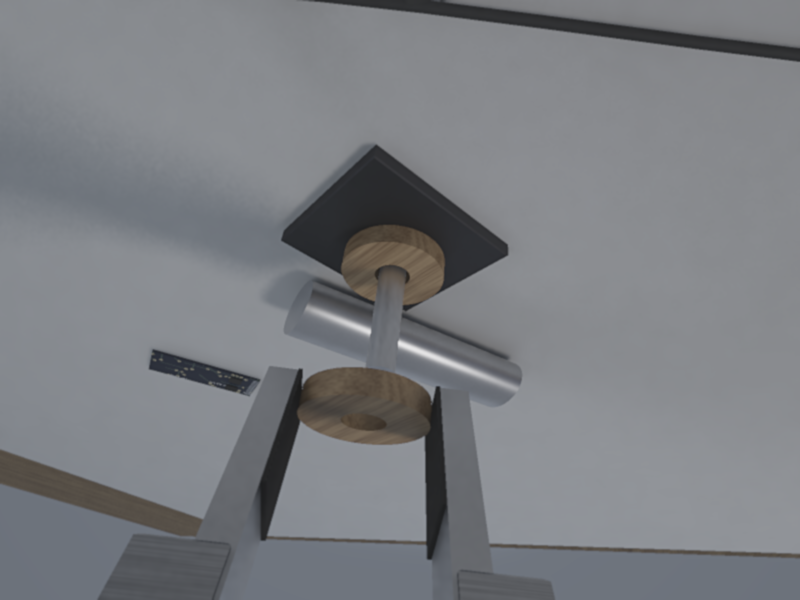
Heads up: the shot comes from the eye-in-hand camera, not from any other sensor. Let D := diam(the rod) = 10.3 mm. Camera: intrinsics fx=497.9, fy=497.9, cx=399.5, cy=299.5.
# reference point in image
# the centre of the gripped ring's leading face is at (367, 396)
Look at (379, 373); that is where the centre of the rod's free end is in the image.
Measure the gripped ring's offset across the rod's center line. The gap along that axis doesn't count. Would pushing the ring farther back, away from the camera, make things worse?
No

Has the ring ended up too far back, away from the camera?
No

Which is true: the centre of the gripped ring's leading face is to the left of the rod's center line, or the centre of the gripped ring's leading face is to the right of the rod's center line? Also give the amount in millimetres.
3.0 mm left

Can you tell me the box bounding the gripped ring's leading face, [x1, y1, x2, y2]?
[303, 366, 431, 420]

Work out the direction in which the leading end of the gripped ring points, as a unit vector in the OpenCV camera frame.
[0.09, -0.82, 0.57]

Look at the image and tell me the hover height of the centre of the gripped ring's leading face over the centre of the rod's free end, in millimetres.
13.0

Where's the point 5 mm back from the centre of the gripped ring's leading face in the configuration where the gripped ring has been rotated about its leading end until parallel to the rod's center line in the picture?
(365, 411)

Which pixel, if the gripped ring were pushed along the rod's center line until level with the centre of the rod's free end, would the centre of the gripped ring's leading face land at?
(372, 358)

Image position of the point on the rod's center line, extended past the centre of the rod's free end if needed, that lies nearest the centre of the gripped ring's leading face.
(375, 410)

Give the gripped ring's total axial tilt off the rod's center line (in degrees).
0.3

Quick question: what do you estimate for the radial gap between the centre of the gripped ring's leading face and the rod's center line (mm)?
10.6
